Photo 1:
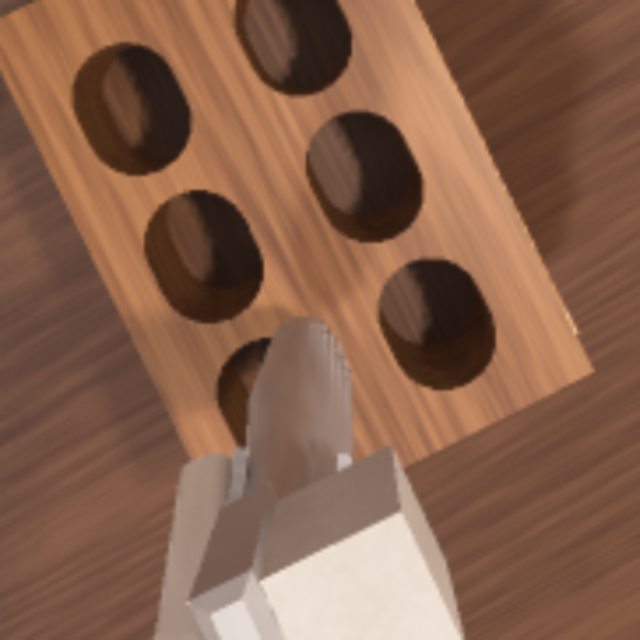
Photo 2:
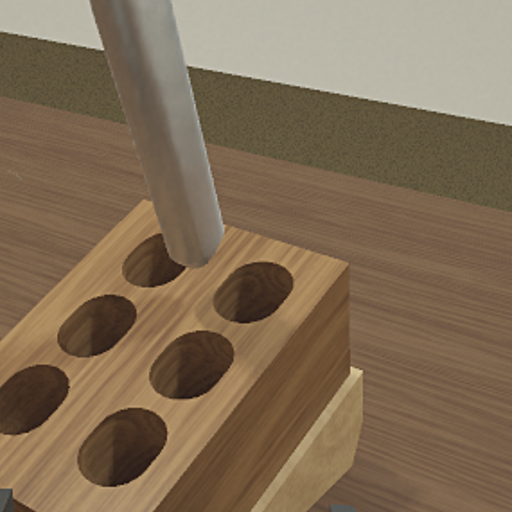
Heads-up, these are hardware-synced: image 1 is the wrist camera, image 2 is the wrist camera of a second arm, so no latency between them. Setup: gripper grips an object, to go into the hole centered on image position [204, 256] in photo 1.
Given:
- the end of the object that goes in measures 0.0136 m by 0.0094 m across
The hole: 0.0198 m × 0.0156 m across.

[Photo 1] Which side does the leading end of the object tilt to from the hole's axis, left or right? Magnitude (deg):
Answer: 0.7 degrees right
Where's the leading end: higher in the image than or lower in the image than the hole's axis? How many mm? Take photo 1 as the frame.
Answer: 12.9 mm lower
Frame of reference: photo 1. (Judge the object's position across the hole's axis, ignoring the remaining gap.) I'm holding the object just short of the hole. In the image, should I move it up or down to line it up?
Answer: up
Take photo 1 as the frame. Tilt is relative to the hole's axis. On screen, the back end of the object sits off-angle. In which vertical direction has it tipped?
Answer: Up
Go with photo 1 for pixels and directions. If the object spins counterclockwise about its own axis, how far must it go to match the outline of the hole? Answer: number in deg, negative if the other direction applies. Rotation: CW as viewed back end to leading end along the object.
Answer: 0.8
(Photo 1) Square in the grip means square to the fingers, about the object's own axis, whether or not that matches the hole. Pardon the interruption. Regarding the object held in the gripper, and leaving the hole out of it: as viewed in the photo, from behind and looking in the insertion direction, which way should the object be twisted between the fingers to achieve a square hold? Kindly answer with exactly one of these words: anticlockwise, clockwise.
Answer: clockwise
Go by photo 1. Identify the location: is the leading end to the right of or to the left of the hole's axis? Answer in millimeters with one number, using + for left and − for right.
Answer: -15.7
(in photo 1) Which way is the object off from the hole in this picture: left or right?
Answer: right
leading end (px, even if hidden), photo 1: [311, 360]
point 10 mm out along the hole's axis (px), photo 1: [198, 266]
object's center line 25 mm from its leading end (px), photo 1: [307, 387]
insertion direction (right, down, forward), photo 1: [-0.04, 0.02, 1.00]
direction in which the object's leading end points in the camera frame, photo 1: [-0.03, 0.09, 1.00]
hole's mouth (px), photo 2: [191, 364]
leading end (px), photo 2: [200, 255]
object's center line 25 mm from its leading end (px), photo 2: [172, 155]
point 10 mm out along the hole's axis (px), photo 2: [183, 330]
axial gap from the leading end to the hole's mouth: 11.5 mm
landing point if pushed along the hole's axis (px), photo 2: [208, 295]
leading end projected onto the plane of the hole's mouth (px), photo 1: [312, 344]
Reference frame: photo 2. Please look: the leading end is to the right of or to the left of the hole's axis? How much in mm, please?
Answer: 6.6 mm right
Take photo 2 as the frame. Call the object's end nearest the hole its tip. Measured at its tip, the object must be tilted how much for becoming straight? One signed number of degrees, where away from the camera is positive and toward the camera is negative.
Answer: -2.0°
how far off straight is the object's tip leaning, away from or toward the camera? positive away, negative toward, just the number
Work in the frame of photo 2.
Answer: +2.0°
